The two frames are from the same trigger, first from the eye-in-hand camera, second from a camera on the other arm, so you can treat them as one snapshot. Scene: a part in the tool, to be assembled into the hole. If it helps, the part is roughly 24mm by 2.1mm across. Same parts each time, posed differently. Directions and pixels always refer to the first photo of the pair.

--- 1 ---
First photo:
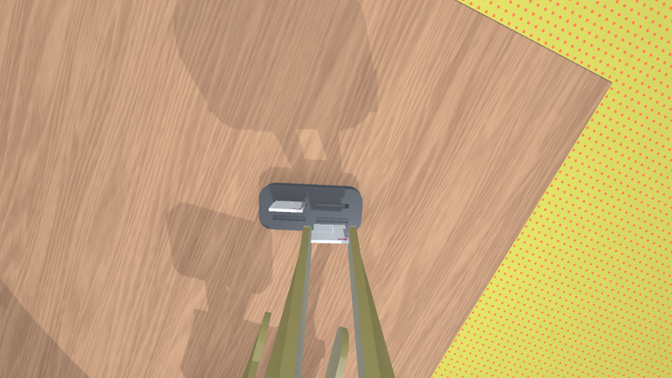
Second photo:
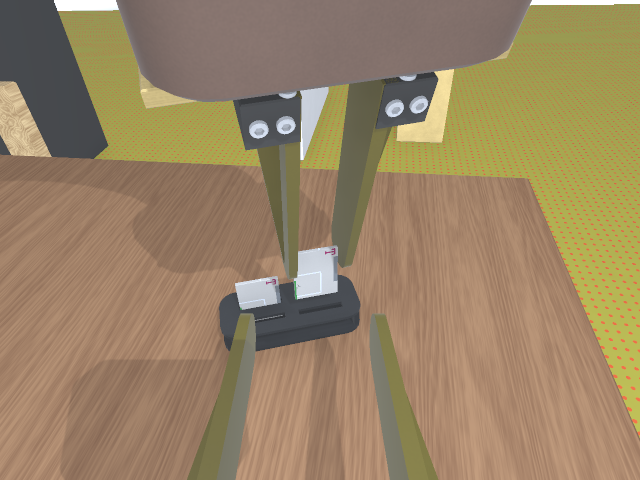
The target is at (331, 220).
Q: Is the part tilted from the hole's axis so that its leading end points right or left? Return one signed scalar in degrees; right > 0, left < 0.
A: -1
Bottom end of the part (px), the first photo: (328, 225)
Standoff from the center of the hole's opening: 12 mm

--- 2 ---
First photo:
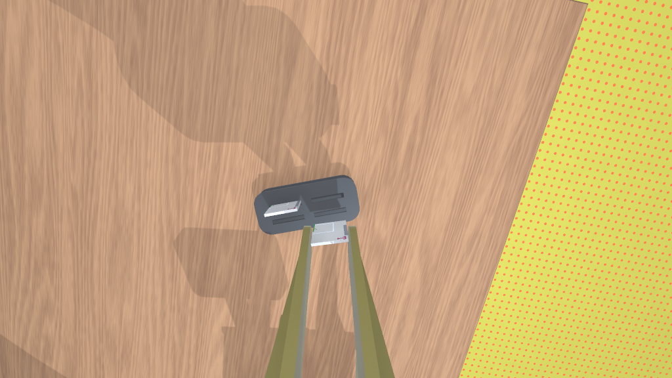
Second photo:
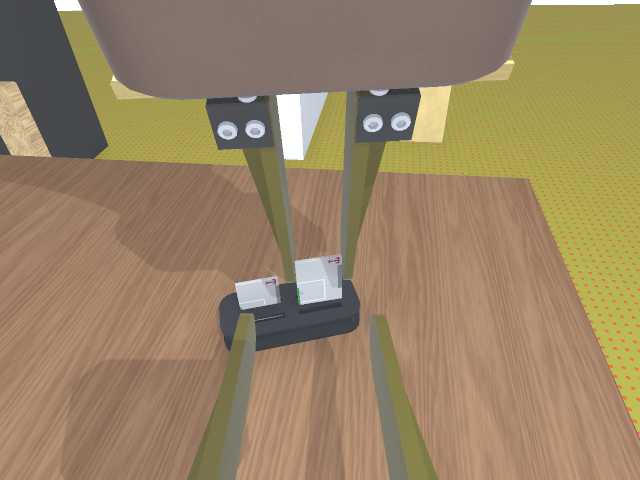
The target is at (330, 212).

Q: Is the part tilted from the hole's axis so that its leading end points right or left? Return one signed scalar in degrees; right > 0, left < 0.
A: 0
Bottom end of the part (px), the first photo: (330, 223)
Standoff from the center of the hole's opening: 12 mm

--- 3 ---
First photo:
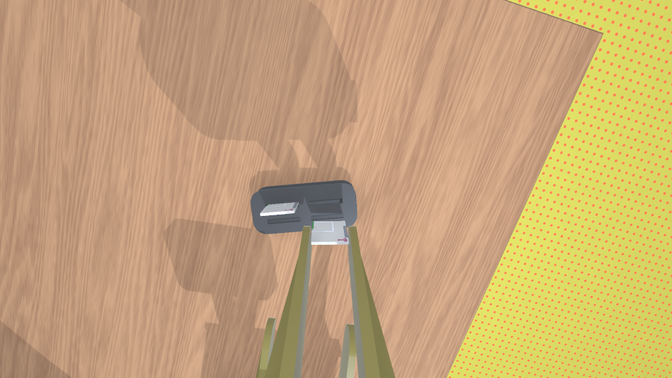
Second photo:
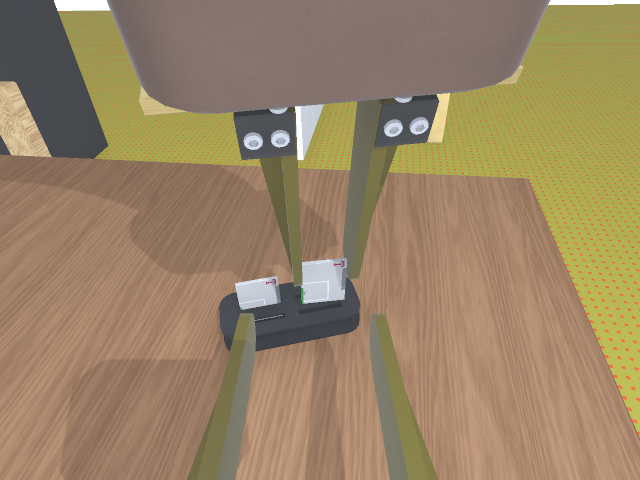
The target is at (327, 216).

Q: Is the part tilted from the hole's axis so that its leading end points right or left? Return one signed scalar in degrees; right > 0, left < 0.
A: -2
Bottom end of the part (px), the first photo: (328, 222)
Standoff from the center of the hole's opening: 8 mm
